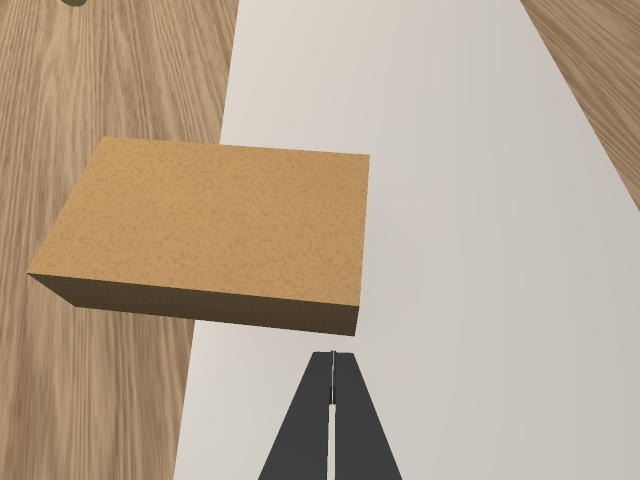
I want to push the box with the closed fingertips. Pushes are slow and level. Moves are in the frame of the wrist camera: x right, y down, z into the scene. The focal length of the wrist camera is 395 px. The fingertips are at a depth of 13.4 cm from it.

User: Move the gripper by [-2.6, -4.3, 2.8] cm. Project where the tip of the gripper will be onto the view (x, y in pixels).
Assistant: [266, 232]

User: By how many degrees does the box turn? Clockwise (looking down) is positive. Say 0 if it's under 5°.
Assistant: -20
